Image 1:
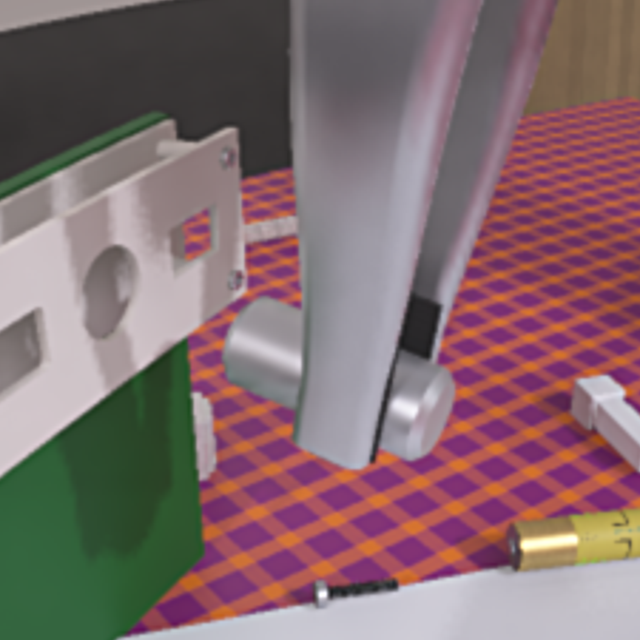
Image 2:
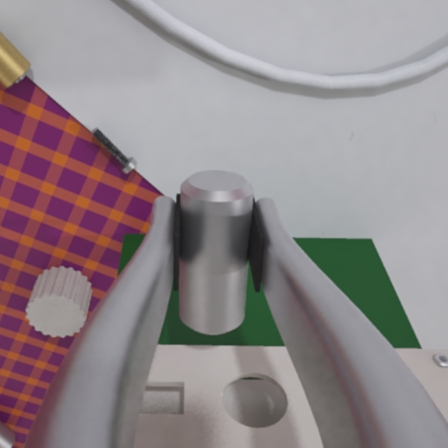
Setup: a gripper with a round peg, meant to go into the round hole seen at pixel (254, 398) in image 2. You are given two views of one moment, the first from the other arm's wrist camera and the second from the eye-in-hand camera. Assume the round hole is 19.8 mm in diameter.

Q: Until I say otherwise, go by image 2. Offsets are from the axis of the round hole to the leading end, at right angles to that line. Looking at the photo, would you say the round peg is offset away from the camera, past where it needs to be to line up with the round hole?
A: Yes
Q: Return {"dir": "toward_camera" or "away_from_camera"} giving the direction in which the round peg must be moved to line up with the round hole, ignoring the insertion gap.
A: {"dir": "toward_camera"}
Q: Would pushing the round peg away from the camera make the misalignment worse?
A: Yes
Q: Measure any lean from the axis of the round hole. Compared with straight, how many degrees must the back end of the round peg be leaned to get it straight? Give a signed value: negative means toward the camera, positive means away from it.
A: -9°
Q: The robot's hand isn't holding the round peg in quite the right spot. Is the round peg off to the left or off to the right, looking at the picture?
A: It's off to the left.
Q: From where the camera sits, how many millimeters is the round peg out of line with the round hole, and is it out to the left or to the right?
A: 14.8 mm, to the left
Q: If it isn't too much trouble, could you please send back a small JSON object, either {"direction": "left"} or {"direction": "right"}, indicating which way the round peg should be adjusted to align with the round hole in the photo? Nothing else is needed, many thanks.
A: {"direction": "right"}
